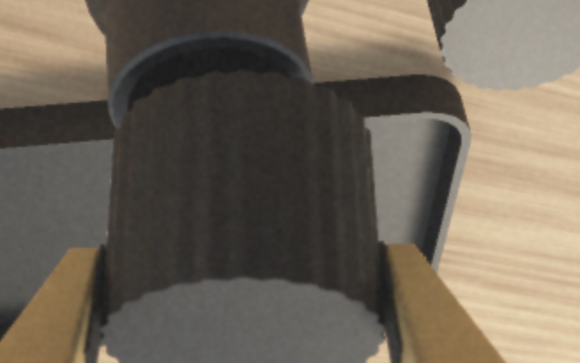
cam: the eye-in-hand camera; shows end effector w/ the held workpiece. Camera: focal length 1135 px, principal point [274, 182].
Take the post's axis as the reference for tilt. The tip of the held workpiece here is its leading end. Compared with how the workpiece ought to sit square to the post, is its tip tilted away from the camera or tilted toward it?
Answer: Toward it
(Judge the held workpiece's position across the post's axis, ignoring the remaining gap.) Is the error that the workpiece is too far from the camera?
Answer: Yes
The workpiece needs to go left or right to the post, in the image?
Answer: Left
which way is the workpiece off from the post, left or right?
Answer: right
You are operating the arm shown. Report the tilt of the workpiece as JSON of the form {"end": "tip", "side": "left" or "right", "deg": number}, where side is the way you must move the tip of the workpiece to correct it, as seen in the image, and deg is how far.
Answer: {"end": "tip", "side": "left", "deg": 6}
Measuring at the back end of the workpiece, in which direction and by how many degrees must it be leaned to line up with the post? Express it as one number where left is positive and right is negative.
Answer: -6°
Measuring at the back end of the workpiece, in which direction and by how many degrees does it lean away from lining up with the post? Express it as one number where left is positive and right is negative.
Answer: +6°
